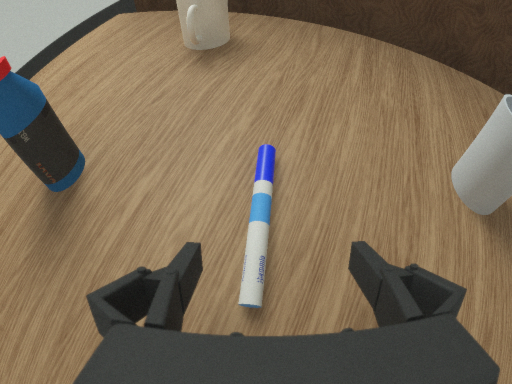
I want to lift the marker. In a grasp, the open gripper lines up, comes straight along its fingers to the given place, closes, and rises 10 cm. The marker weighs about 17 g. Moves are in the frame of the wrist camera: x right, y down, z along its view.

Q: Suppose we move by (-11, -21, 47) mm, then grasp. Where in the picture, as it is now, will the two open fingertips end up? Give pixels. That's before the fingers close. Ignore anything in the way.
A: (199, 215) and (316, 215)

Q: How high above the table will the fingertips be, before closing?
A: 13 mm

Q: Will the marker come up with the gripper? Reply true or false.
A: true
